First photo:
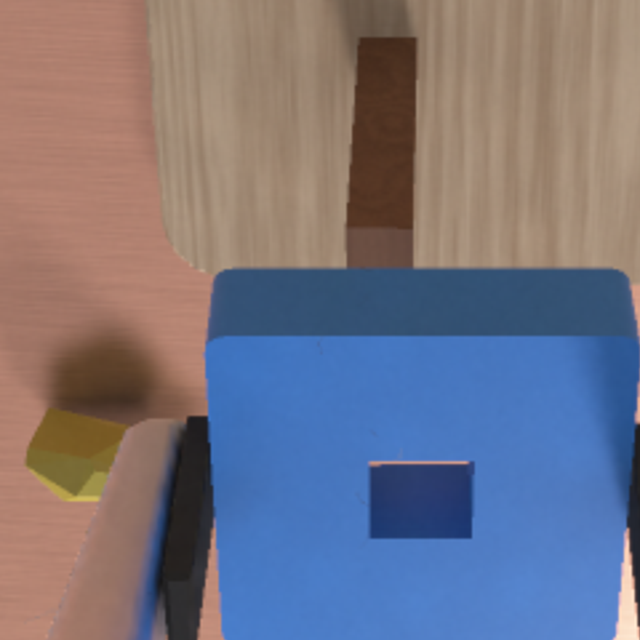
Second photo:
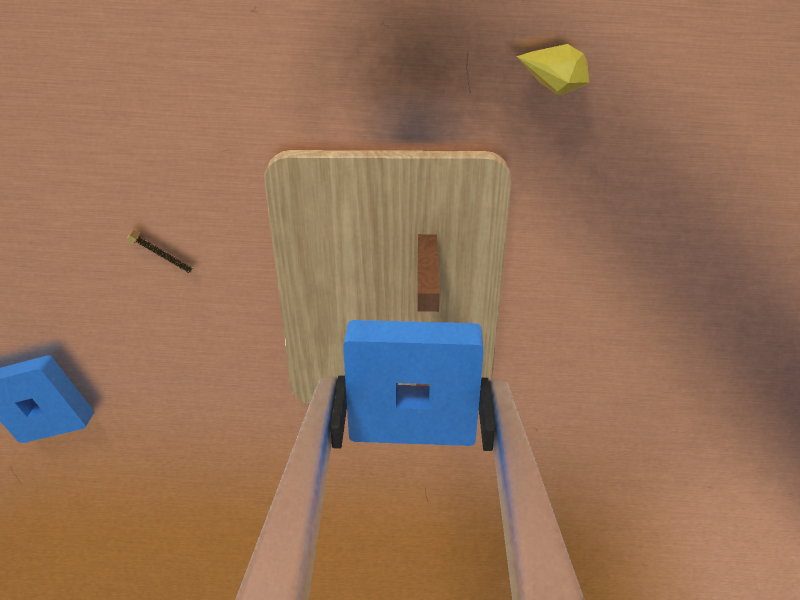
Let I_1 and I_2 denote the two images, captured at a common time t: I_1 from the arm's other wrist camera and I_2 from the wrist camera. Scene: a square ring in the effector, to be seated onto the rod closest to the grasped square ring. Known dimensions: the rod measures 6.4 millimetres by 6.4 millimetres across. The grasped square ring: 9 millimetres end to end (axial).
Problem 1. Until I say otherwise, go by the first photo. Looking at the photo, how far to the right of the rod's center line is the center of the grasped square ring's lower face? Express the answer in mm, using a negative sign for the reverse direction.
4.0
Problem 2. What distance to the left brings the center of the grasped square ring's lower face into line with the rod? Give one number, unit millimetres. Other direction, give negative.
4.0
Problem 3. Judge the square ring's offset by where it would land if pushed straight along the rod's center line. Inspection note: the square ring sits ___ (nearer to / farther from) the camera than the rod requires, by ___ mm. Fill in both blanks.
Nearer to, 3.0 mm
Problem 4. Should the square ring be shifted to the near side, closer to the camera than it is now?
No
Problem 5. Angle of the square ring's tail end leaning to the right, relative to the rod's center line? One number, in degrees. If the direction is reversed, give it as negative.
1
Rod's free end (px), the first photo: (379, 255)
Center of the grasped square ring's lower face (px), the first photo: (419, 427)
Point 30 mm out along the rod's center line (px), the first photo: (370, 466)
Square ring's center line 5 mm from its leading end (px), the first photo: (420, 467)
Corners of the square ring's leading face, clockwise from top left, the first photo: (211, 266), (631, 266), (606, 571), (229, 571)
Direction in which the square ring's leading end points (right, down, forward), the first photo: [0.00, -0.56, 0.83]
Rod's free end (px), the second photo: (428, 302)
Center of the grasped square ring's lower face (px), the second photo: (413, 373)
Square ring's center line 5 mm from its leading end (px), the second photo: (413, 385)
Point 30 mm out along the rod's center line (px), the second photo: (429, 368)
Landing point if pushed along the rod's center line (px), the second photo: (414, 310)
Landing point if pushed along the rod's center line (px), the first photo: (422, 230)
